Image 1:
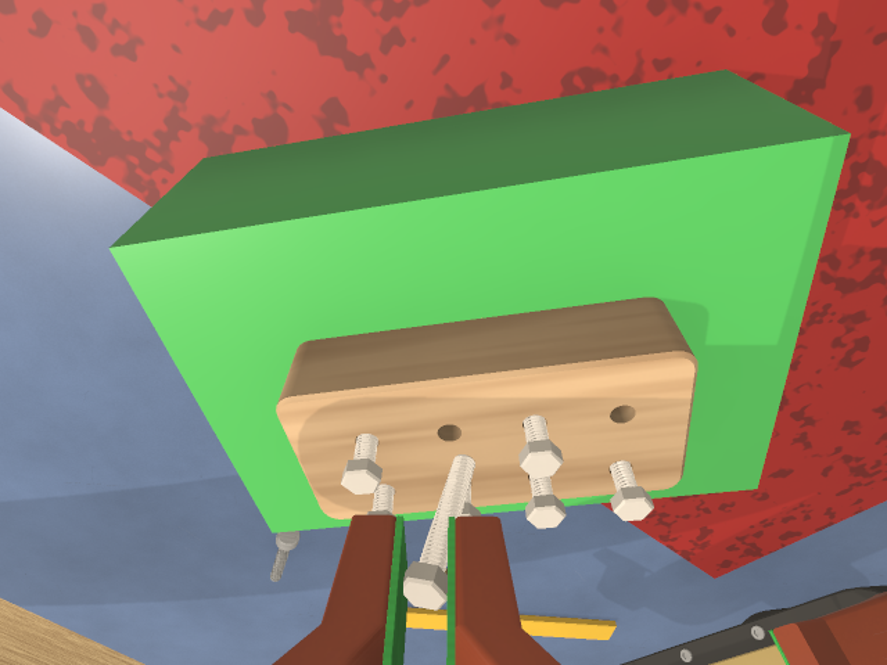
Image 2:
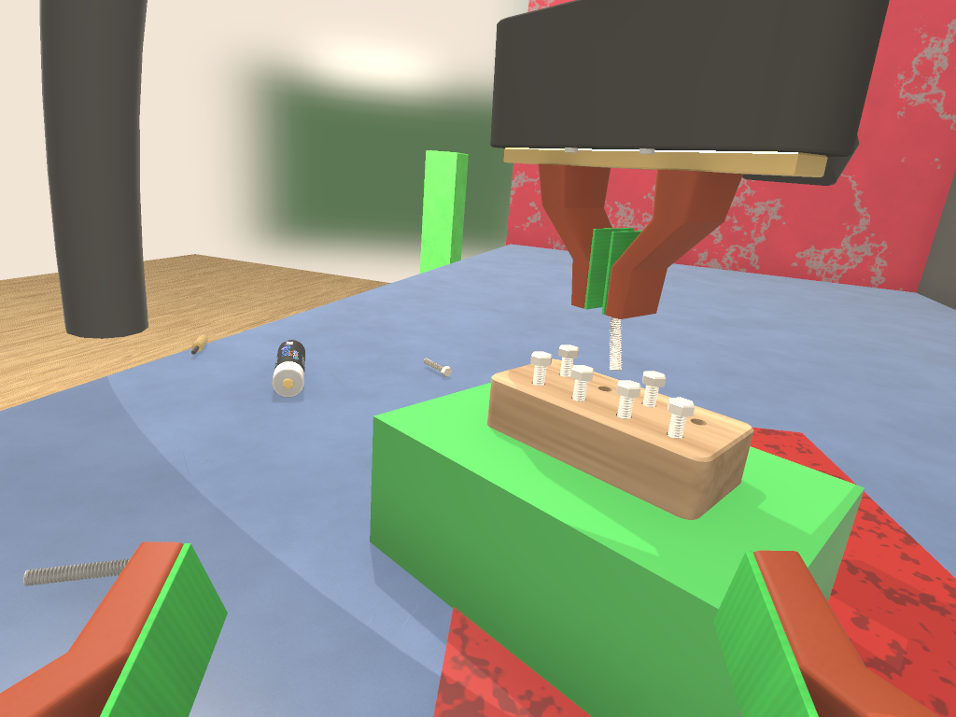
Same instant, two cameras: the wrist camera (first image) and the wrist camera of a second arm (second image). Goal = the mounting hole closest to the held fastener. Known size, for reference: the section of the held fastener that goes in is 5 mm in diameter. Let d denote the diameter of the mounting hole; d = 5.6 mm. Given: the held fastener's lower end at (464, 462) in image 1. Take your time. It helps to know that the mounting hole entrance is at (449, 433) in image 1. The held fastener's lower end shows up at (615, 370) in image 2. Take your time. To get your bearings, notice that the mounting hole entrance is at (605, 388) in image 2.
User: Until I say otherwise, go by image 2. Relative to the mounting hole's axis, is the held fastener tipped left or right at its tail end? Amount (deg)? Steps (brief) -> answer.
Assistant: Tip at (615, 370)
20 mm back along its center line: (615, 318)
If it were straight, that would be at (623, 320)
The difference has a component of 8.4 px left
At about 2.68 px/mm, that's 8.4 / 2.68 = 3.1 mm
Its tail end leans asin(3.1 / 20) = 9° that way, so its tip points right
Answer: Left, 9°
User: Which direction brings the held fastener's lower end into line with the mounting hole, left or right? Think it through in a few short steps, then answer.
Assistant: Tip at (615, 370), mounting hole at (605, 388)
Gap along the axis ≈ 9.0 mm
Pushed straight in, it lands at (612, 391)
Its miss has a component of 7.3 px right
Scale that way ≈ 2.59 px/mm
Offset = 7.3 / 2.59 = 2.8 mm
Answer: Left
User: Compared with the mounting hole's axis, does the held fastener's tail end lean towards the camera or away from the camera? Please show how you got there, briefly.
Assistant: If it were straight, the held fastener would be seen about 73° from end-on
It's seen about 84° from end-on
Its tail end leans 84 - 73 = 11° away from the camera, so its tip points towards the camera
Answer: Away
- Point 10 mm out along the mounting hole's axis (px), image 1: (449, 467)
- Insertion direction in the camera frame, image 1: [0.01, -0.59, 0.81]
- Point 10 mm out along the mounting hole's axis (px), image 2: (608, 365)
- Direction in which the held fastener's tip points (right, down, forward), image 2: [0.02, 1.00, 0.08]
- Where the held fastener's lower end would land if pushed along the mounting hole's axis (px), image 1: (463, 431)
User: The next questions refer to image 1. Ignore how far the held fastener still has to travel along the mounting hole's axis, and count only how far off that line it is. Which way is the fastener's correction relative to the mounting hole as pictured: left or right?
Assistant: Left
